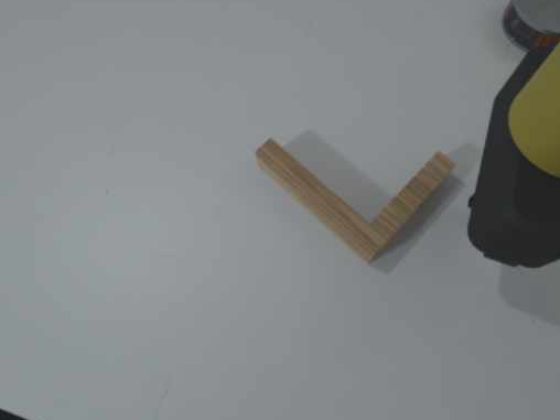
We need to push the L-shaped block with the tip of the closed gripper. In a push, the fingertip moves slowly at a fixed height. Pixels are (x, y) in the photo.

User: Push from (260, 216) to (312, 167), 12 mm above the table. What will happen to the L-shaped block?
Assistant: It slides, and turns clockwise by about 25° (seen from above).
